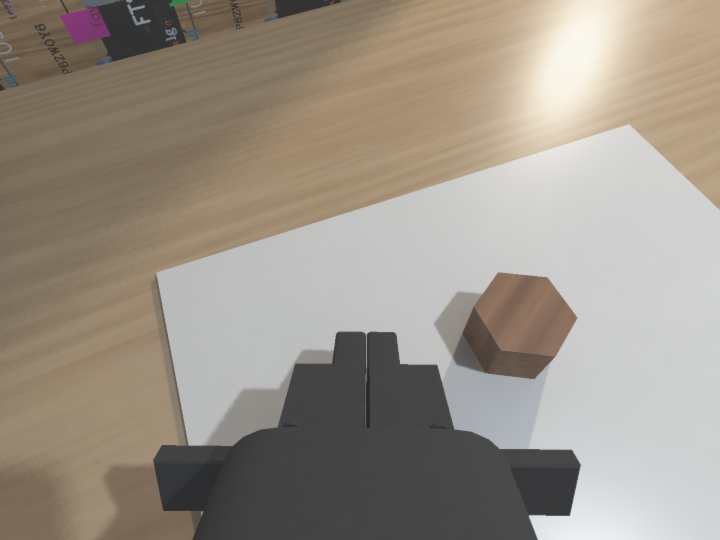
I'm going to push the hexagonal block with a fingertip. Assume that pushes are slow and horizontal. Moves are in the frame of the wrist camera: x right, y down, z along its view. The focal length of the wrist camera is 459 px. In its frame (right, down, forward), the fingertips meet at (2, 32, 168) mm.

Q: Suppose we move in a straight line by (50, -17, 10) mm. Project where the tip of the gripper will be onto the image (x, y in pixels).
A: (494, 308)

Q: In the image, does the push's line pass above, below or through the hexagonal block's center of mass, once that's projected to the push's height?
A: Above it

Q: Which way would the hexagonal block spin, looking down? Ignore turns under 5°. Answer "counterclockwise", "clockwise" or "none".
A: clockwise
